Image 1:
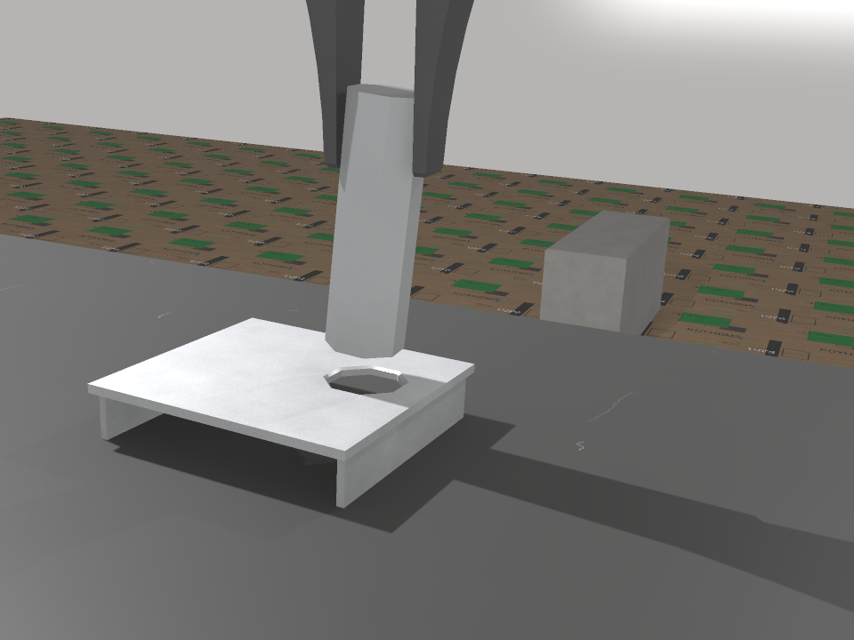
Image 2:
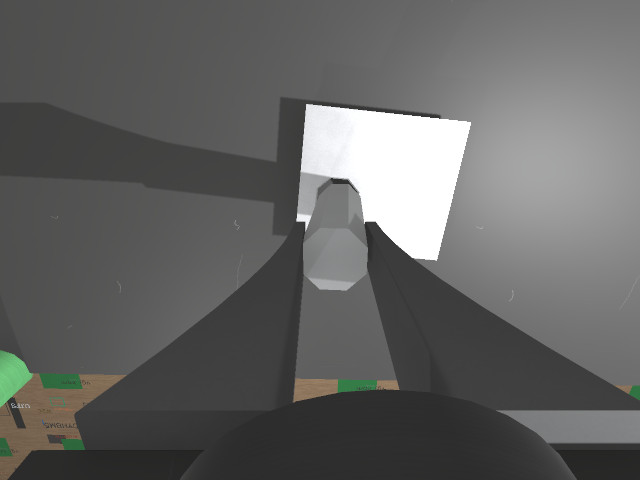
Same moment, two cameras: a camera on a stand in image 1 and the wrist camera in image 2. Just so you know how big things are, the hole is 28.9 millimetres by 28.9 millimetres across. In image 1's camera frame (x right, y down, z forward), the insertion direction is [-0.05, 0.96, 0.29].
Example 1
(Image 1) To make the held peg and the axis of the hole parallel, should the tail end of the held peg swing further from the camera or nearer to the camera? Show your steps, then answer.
If it were straight, the held peg would be seen about 72° from end-on
It's seen about 69° from end-on
Its tail end leans 72 - 69 = 3° nearer to the camera, so its tip points further from the camera
Answer: further

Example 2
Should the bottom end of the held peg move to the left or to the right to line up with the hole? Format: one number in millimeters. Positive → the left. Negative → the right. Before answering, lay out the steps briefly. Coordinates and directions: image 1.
Tip at [364, 343], hole at [365, 379]
Gap along the axis ≈ 14.3 mm
Pushed straight in, it lands at [363, 378]
Its miss has a component of 2.2 px to the left
Scale that way ≈ 2.58 px/mm
Offset = 2.2 / 2.58 = 0.9 mm
Answer: -0.9

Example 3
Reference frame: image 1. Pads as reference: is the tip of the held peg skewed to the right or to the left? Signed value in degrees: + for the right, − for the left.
-5

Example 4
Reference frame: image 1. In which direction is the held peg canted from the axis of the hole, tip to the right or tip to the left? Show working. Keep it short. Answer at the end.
Tip at [364, 343]
50 mm back along its center line: [377, 218]
If it were straight, that would be at [368, 215]
The difference has a component of 9.0 px to the right
At about 2.71 px/mm, that's 9.0 / 2.71 = 3.3 mm
Its tail end leans asin(3.3 / 50) = 4° that way, so its tip points to the left
Answer: left
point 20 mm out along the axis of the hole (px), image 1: [367, 330]
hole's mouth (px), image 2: [337, 198]
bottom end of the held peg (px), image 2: [339, 204]
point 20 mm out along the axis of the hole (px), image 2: [338, 206]
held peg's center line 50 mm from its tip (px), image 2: [337, 226]
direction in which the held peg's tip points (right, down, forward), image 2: [0.08, -0.33, 0.94]
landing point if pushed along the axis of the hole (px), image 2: [338, 199]
